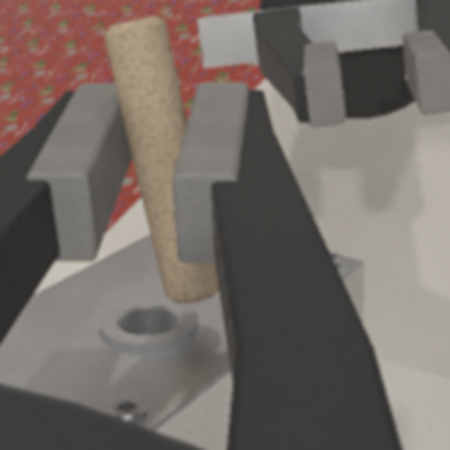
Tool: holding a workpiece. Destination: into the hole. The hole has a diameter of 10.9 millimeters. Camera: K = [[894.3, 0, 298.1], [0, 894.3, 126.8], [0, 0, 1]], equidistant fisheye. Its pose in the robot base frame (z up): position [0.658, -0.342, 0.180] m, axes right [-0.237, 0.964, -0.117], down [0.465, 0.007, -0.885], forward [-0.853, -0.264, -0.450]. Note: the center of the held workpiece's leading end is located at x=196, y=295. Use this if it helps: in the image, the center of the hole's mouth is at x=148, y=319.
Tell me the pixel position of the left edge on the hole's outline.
x=118, y=321
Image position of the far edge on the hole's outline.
x=148, y=306
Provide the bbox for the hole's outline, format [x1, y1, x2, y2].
[119, 306, 178, 333]
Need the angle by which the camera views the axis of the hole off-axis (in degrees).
62
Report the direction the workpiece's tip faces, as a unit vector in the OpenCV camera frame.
[0.19, 0.97, 0.16]
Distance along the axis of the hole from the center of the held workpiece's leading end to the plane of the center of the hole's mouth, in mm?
5 mm
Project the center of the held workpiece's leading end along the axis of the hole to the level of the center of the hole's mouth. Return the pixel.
x=197, y=317
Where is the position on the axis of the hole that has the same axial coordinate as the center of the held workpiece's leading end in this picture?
x=146, y=297
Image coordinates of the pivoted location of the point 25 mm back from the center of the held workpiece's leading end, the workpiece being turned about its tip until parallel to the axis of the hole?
x=189, y=163
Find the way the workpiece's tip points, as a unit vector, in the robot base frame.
[0.26, 0.15, -0.95]
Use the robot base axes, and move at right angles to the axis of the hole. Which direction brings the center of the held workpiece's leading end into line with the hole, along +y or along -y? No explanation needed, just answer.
-y
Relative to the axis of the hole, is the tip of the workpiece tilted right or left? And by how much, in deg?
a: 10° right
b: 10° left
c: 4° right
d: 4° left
a
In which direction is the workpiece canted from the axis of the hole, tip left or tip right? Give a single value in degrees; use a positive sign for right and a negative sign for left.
10
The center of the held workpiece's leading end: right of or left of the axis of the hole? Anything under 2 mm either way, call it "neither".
right
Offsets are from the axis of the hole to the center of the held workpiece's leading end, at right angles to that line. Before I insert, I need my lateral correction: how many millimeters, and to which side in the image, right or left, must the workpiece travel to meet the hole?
9 mm, left
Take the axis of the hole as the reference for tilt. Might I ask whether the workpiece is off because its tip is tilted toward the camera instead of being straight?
Yes
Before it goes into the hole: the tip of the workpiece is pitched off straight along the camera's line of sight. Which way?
Toward the lens
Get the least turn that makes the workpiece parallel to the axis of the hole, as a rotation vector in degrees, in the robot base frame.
[-12, 3, -3]
